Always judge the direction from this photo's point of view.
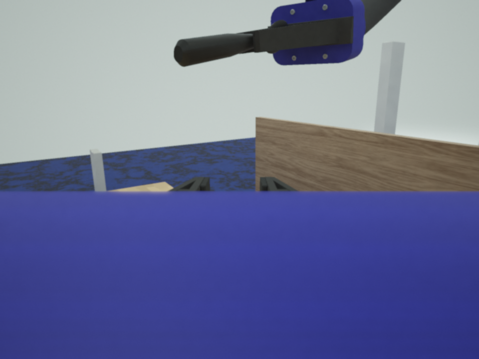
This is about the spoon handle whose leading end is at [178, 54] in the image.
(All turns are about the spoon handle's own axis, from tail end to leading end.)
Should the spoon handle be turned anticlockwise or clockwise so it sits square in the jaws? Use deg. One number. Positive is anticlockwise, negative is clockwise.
20

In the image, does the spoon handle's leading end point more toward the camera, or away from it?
Toward
